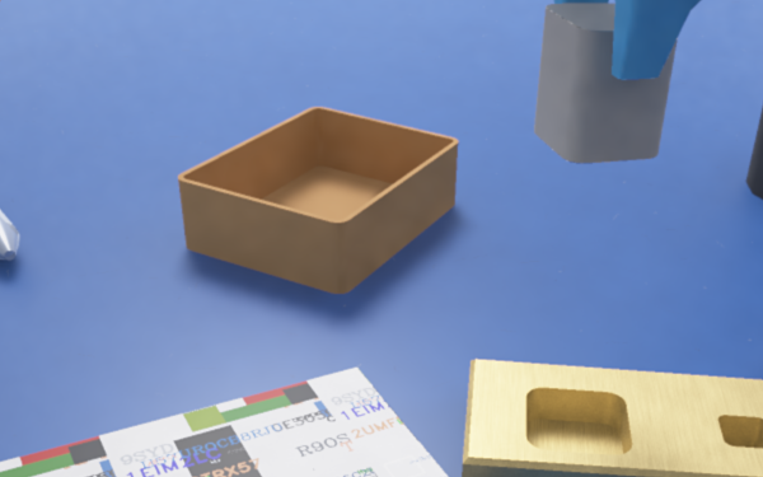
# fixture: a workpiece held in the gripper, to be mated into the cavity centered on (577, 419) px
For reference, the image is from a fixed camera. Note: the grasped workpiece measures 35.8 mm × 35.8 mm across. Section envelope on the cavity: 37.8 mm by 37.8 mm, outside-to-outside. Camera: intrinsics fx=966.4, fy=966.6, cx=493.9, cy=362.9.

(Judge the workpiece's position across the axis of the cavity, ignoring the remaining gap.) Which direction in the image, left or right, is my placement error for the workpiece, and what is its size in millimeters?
Left, 8 mm

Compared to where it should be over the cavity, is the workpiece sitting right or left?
left

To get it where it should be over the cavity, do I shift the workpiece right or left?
right

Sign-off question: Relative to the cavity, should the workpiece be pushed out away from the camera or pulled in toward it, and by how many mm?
In toward the camera, 42 mm

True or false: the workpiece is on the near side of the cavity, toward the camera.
False

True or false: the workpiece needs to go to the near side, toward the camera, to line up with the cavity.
True

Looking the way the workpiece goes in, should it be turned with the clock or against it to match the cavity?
With it
